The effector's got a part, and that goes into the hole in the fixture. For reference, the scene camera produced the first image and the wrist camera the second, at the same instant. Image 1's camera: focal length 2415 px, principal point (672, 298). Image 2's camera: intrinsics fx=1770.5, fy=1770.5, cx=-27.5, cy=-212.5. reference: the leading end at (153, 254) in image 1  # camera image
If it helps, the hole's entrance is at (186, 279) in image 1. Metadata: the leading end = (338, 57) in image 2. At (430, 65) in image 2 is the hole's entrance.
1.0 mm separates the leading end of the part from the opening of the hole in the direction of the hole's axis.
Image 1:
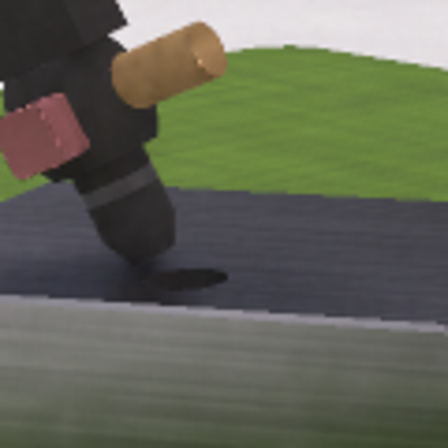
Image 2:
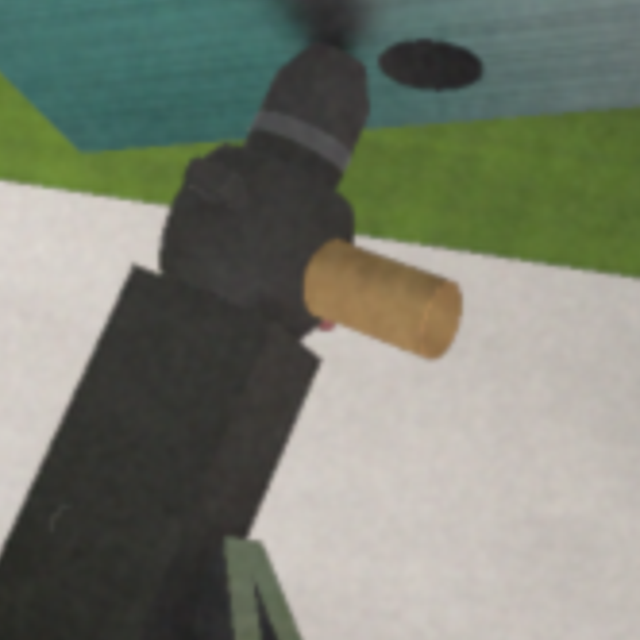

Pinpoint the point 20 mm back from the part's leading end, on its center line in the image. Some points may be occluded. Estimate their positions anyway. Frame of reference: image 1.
(59, 64)
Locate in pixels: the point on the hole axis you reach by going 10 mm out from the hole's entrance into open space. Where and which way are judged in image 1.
(178, 175)
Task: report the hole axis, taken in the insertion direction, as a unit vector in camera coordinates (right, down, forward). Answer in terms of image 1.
[0.02, 0.96, 0.27]
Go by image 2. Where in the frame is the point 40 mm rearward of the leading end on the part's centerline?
(112, 570)
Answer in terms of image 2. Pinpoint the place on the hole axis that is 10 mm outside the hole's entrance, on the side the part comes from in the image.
(425, 186)
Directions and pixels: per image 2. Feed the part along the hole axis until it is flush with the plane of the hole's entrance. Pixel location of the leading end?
(339, 45)
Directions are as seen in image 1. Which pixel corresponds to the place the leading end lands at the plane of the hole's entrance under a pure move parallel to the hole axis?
(153, 264)
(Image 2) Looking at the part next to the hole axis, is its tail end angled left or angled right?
left
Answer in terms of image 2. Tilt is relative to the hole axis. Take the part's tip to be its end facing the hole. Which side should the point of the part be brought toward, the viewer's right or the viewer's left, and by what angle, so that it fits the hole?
The viewer's left, 18°
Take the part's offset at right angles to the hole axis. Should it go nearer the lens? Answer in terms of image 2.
No
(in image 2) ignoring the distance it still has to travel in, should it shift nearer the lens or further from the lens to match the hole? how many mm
further from the lens, 1.8 mm
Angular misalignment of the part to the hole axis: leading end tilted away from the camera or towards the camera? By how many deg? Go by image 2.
towards, 13°
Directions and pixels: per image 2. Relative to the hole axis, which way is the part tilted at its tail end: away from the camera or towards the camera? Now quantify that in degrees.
away, 13°
